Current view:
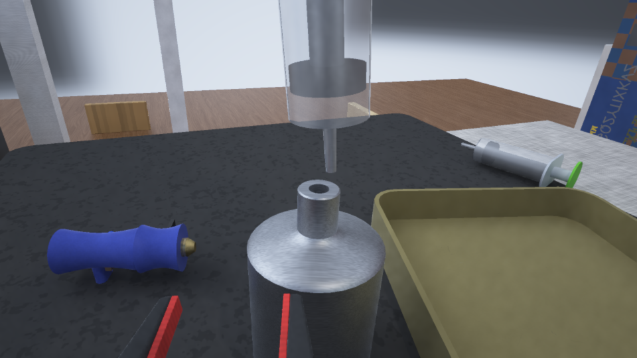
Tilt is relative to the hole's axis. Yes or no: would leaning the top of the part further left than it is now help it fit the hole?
no
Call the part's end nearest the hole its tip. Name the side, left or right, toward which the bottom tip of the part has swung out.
right
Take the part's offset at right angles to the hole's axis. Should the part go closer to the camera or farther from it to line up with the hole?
Farther
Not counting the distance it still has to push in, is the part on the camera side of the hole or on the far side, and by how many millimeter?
On the camera side, 5 mm.
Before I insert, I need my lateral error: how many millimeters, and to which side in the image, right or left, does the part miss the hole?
3 mm, right
